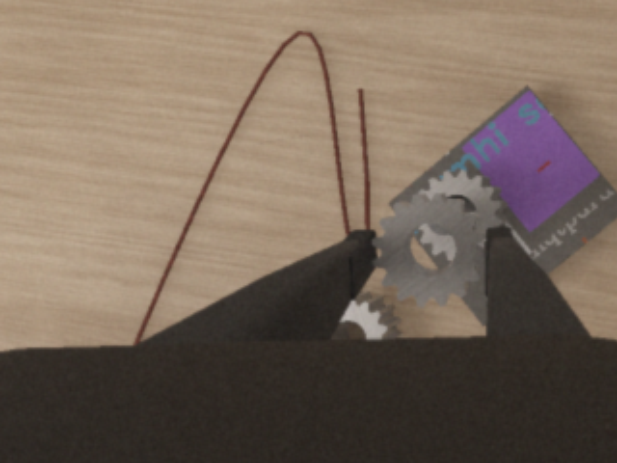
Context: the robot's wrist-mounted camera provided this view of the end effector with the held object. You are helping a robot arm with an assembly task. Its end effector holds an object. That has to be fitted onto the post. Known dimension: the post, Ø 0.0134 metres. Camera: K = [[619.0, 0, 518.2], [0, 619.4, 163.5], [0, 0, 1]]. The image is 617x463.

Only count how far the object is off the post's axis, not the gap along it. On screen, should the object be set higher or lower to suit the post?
higher

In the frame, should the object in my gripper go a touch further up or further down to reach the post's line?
up

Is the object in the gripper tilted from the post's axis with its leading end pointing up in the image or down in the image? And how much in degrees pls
up, 2.6°

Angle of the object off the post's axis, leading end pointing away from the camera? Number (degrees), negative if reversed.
10.3

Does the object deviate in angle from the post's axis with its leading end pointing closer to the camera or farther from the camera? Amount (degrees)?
farther, 10.3°
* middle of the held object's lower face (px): (435, 244)
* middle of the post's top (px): (443, 217)
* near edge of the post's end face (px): (461, 213)
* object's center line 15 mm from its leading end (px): (430, 249)
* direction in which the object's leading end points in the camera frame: [-0.04, 0.04, 1.00]

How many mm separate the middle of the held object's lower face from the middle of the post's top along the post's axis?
Unclear from this far: probably 10 to 34 mm. A closer look would help.
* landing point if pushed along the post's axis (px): (445, 241)
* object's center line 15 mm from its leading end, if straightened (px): (421, 248)
